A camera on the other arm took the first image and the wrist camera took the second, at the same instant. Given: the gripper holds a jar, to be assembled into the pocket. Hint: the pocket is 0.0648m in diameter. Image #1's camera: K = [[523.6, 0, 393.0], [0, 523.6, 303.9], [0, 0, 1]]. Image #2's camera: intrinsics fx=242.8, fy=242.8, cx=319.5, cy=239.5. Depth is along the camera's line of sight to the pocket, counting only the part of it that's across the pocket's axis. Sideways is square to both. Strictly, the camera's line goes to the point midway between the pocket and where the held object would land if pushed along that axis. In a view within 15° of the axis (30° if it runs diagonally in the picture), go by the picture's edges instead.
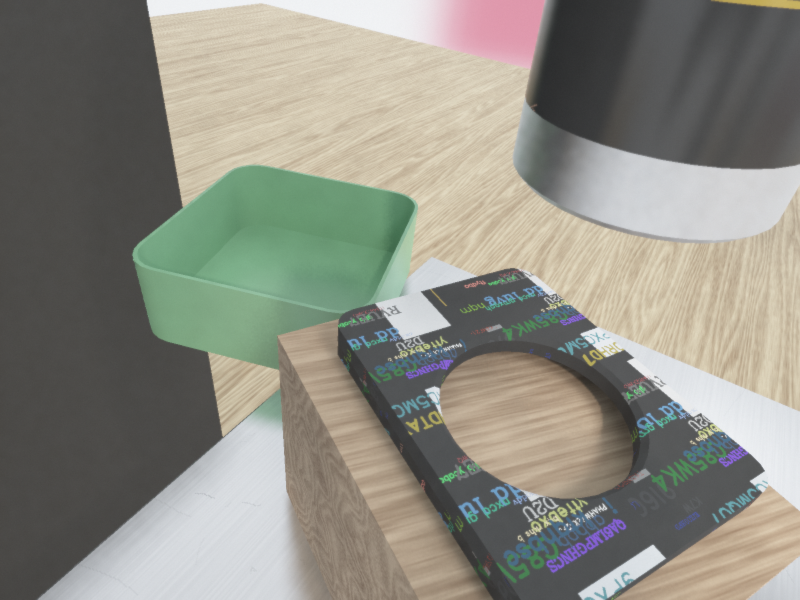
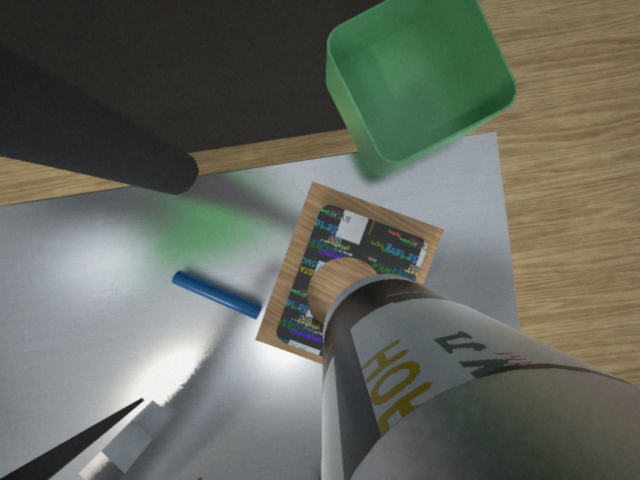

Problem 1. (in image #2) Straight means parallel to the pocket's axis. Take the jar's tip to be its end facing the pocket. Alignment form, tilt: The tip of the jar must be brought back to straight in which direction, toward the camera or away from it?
The tip must be brought back 2.0° toward the camera.
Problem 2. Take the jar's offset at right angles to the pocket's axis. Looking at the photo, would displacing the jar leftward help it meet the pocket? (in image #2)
Yes
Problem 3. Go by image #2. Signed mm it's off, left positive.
-11 mm
